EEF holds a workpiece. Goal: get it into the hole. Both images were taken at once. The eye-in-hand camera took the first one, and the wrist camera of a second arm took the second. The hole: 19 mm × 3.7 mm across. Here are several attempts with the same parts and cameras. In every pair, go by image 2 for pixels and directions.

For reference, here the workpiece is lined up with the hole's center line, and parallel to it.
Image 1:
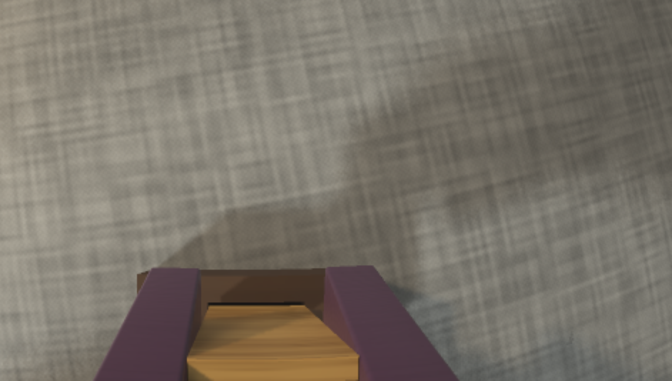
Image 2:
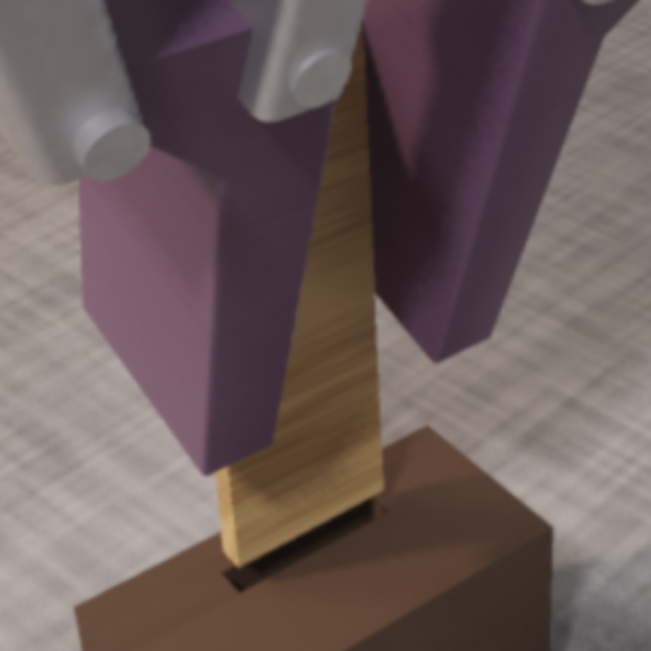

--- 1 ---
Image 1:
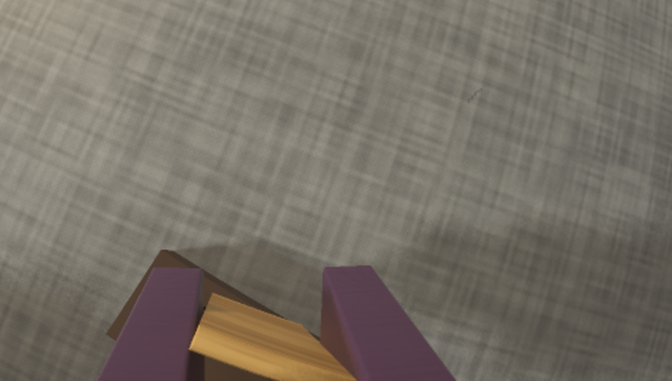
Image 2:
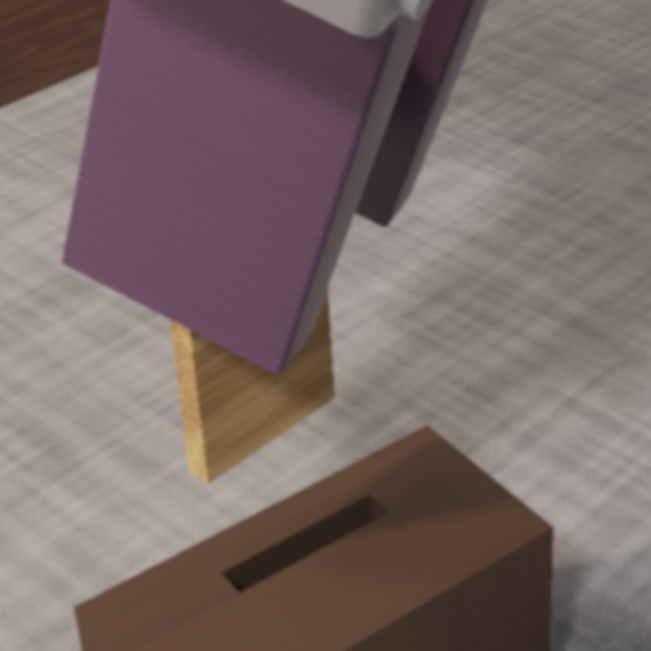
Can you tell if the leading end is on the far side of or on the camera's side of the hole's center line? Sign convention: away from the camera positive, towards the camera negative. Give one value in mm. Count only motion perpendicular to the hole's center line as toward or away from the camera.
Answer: +5
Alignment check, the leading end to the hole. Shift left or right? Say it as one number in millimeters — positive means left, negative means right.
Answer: -3
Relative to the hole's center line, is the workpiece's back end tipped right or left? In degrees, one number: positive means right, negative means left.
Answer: 0.0
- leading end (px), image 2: (264,435)
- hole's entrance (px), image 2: (307,541)
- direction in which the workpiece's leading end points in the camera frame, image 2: [0.00, 0.85, 0.52]

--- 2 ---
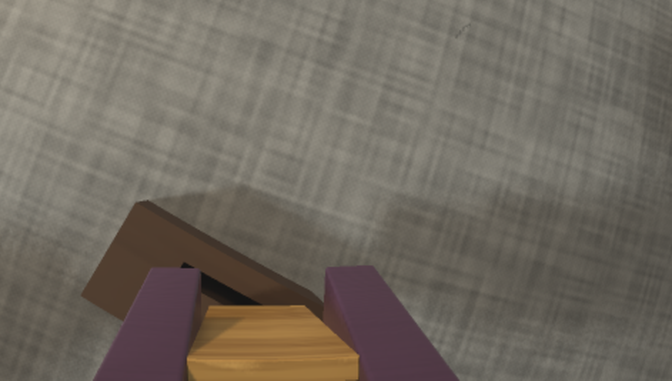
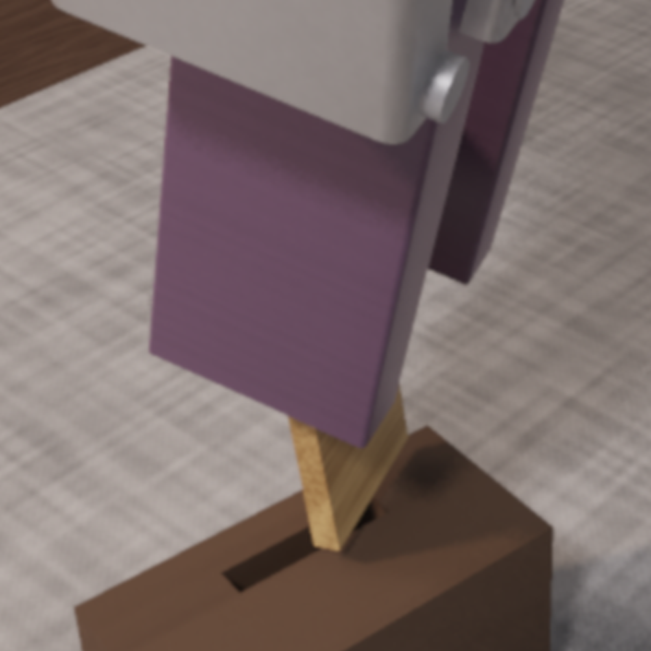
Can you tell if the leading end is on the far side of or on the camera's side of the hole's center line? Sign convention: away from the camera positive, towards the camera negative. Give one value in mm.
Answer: +4
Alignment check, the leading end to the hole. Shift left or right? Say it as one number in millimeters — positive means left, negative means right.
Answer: +6
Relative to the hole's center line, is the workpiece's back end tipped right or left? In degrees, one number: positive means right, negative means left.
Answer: -5.5
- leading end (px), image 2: (363,490)
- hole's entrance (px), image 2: (307,541)
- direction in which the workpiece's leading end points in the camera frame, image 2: [0.09, 0.84, 0.54]
